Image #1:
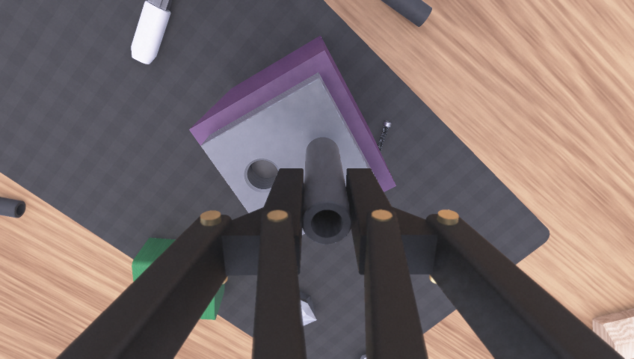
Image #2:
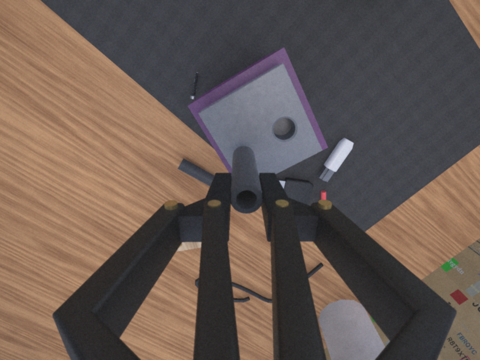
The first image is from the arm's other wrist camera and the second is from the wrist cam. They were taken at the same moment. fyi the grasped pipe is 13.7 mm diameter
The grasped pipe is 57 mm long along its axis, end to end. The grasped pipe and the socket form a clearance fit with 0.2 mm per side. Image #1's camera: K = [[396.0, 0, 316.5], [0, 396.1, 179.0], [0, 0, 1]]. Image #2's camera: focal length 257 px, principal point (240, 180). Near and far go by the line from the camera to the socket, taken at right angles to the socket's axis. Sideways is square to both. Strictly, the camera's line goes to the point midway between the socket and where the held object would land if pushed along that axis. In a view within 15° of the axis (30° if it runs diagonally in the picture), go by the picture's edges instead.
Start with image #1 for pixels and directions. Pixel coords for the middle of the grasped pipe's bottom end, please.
(322, 153)
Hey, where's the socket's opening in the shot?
(262, 175)
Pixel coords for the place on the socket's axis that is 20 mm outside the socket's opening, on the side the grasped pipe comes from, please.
(256, 195)
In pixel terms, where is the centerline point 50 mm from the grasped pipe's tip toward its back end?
(326, 211)
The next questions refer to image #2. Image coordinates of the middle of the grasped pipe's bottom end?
(243, 156)
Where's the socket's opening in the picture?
(284, 129)
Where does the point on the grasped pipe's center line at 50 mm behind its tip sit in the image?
(246, 192)
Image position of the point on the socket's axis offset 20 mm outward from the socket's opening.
(290, 137)
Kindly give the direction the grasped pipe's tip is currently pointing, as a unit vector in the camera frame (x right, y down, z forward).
[-0.01, -0.40, 0.92]
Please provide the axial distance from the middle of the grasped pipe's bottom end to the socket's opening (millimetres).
10.9 mm
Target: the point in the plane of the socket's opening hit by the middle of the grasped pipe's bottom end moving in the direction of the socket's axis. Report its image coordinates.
(243, 151)
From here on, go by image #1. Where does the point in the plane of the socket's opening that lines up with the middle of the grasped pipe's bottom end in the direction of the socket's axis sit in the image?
(321, 144)
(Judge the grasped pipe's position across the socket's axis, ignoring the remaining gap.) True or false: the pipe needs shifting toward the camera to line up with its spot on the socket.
False
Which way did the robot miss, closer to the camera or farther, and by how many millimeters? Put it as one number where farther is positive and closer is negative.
-18.2 mm
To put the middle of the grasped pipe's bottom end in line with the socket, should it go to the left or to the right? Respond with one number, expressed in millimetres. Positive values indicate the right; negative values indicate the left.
-23.6
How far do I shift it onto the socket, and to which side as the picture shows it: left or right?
23.6 mm to the left
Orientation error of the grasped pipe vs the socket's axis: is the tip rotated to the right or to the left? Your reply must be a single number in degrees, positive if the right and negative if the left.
0
